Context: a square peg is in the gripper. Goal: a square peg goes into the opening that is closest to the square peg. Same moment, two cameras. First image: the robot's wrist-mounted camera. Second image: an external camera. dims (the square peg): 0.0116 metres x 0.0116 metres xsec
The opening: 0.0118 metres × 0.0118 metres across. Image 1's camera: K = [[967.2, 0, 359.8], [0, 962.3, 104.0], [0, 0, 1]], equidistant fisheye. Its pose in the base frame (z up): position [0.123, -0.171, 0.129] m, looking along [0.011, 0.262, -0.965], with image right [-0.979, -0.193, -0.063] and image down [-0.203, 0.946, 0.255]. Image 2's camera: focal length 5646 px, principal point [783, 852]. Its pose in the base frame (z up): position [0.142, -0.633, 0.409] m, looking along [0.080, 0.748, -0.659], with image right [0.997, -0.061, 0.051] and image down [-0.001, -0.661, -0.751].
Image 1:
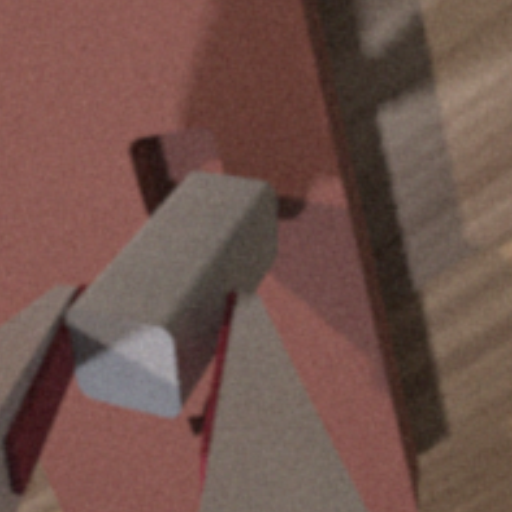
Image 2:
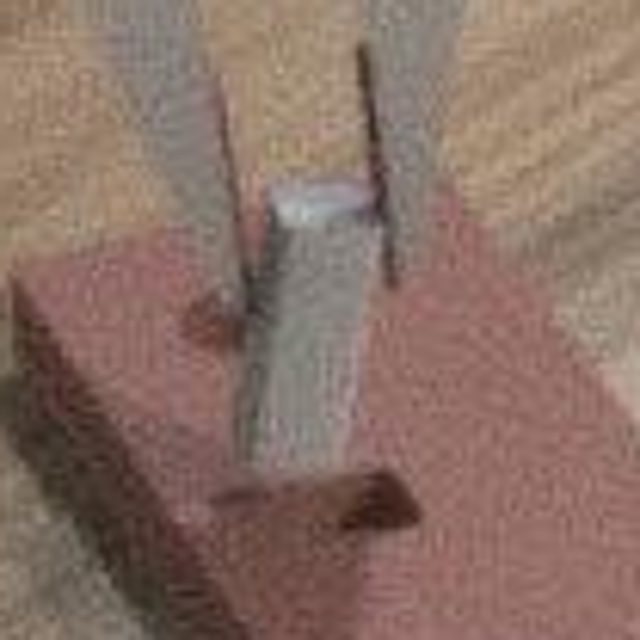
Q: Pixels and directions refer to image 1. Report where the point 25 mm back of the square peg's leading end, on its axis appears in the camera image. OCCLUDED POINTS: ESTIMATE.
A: [143, 336]
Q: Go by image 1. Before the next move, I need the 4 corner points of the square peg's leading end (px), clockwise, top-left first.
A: [185, 169], [276, 182], [278, 265], [191, 250]
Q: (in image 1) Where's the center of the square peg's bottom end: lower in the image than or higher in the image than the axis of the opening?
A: lower
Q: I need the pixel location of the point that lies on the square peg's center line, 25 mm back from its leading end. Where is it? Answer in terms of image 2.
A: [319, 246]
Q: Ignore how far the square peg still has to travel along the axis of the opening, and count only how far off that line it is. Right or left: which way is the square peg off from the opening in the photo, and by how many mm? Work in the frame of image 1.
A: Right, 8.4 mm
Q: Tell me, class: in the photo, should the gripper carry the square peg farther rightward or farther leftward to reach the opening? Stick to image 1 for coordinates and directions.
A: It should carry it farther leftward.
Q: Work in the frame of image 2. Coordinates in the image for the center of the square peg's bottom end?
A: [285, 446]
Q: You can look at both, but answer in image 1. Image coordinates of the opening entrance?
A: [179, 175]
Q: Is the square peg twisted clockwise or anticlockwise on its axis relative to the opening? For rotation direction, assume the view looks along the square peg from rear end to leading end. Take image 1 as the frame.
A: clockwise
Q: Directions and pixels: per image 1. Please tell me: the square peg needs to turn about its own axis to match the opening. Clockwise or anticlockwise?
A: anticlockwise
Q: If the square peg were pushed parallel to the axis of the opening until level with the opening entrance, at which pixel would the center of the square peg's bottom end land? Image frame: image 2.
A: [285, 499]
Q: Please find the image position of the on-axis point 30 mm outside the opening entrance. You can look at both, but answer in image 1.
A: [109, 270]
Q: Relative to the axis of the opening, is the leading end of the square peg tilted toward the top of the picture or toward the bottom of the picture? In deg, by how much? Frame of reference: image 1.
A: up, 8°
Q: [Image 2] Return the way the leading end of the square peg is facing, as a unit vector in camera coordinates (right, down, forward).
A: [-0.20, 0.85, 0.49]
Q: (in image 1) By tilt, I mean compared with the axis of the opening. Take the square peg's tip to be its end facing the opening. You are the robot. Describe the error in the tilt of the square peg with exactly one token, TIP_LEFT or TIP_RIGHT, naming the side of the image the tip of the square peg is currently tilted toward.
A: TIP_RIGHT
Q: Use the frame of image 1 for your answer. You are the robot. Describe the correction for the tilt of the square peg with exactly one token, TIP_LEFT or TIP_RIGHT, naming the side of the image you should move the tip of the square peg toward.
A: TIP_LEFT
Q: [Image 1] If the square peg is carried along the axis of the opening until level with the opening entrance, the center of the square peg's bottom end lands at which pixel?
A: [243, 196]
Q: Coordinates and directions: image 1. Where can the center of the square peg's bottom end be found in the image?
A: [232, 217]
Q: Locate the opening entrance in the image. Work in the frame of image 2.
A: [362, 505]
